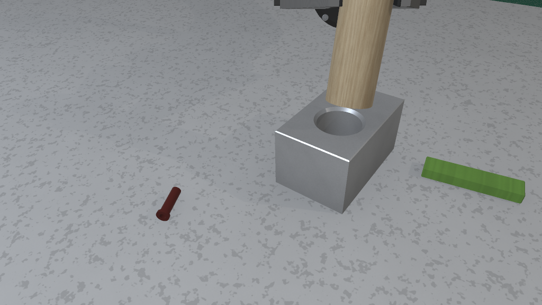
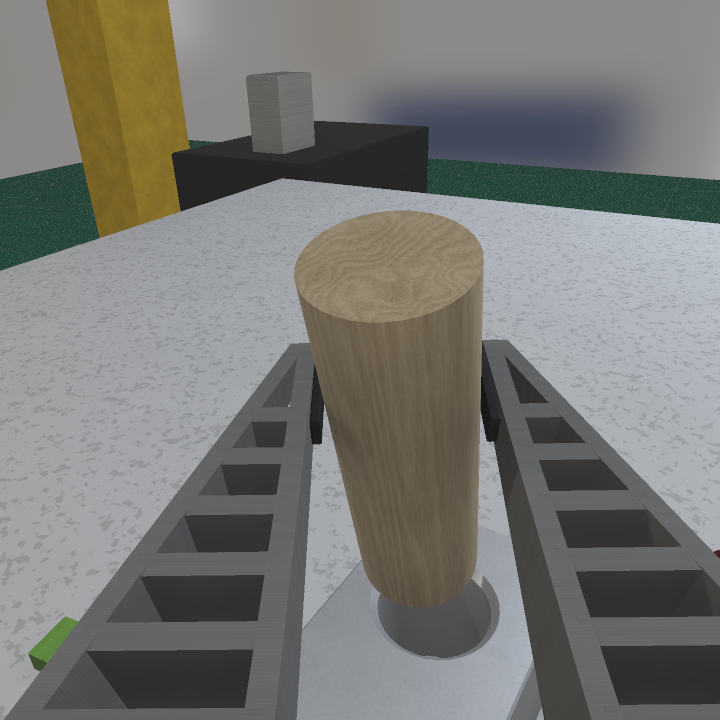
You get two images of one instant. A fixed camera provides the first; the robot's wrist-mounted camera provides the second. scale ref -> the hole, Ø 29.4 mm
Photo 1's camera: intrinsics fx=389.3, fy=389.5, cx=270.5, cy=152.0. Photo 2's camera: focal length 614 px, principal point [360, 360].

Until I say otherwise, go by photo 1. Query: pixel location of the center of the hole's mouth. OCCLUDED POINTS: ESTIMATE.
[339, 120]

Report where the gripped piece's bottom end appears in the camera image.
[348, 101]

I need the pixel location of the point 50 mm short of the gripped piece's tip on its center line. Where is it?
[363, 16]

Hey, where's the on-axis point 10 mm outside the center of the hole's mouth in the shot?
[340, 107]

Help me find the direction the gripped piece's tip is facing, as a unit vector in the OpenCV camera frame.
[-0.09, 0.91, 0.39]

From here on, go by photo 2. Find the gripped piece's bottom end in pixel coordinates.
[418, 551]

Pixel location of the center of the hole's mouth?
[434, 602]

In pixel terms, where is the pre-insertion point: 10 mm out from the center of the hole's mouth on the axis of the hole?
[435, 574]

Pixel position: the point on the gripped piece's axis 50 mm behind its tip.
[404, 422]

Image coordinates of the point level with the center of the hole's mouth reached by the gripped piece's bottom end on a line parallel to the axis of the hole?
[417, 594]

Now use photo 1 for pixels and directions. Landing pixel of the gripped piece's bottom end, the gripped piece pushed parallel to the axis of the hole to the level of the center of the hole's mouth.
[346, 122]

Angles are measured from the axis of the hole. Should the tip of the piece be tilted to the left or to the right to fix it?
The tip should be tilted to the right.

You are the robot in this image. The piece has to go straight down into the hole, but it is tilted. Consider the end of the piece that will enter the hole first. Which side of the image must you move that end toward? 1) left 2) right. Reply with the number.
2

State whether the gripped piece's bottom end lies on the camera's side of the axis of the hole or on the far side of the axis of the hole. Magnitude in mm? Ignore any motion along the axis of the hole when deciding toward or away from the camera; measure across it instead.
camera's side, 1.9 mm

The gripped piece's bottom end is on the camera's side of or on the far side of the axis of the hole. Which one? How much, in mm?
camera's side, 1.9 mm

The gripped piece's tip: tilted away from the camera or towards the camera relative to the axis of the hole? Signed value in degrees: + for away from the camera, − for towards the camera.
-16

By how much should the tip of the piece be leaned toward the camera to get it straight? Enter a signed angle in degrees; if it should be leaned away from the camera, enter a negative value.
-16°
